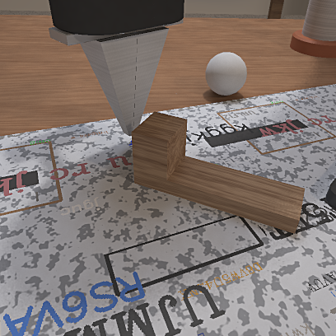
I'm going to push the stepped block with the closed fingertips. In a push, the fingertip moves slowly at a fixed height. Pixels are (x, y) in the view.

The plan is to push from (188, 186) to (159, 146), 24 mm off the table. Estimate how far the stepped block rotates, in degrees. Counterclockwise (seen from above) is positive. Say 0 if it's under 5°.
-25
